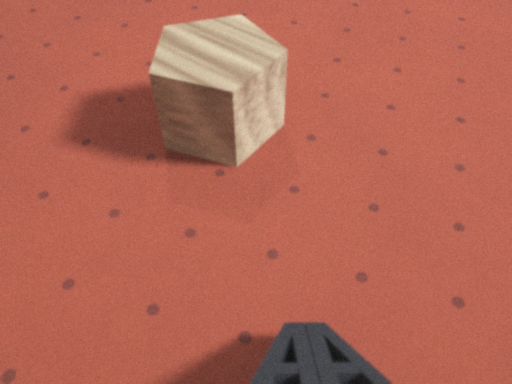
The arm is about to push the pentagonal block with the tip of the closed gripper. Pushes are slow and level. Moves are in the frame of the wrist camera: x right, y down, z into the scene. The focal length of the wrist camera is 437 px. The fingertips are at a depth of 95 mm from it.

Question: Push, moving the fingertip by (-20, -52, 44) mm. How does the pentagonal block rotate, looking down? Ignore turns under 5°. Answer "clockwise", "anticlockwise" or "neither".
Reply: neither

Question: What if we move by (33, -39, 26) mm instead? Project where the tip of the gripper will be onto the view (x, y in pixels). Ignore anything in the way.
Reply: (413, 169)

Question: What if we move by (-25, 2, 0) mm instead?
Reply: (190, 350)

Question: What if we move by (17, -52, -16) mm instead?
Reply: (408, 83)
